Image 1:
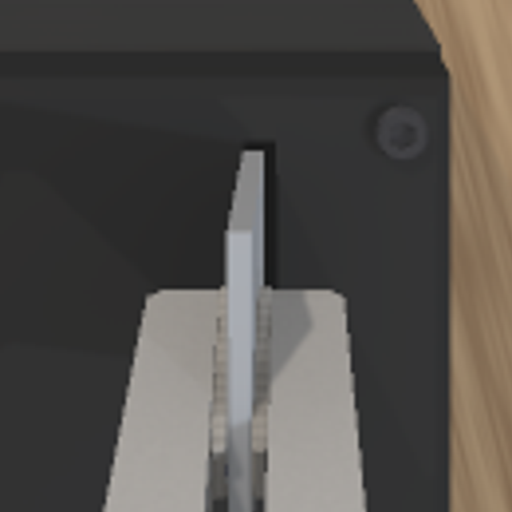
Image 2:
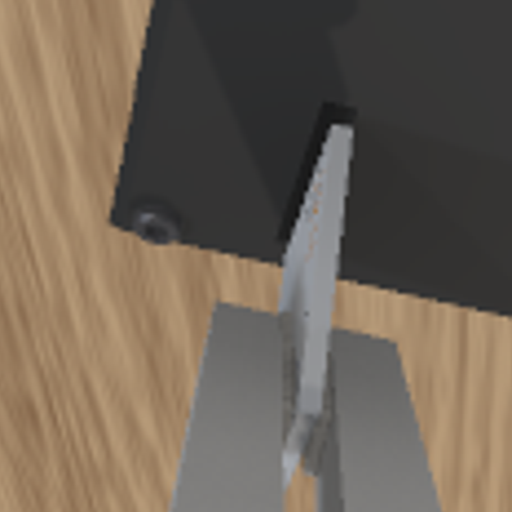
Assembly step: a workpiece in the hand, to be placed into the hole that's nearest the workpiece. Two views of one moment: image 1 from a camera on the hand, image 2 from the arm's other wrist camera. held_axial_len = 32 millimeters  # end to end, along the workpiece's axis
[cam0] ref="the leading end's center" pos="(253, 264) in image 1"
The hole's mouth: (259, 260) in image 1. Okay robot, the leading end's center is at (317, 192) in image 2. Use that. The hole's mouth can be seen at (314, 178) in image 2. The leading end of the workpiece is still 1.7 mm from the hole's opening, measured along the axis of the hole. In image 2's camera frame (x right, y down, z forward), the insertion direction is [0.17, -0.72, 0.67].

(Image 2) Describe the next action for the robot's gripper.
It's lined up and straight, so slide it straight in.
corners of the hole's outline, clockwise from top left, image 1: (242, 140), (276, 140), (276, 380), (242, 380)
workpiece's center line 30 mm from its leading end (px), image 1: (240, 367)
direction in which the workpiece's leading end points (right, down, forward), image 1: [0.00, -0.04, 1.00]
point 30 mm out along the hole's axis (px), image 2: (281, 435)
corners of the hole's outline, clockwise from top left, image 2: (323, 100), (358, 108), (306, 248), (274, 241)
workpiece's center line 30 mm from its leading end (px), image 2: (284, 454)
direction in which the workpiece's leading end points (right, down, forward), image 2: [0.17, -0.73, 0.67]
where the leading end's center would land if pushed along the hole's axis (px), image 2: (319, 180)
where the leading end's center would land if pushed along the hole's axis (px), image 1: (254, 260)
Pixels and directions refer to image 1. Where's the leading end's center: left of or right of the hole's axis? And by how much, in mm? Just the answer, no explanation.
left, 0.5 mm
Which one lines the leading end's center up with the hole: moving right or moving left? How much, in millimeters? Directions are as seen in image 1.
right, 0.5 mm
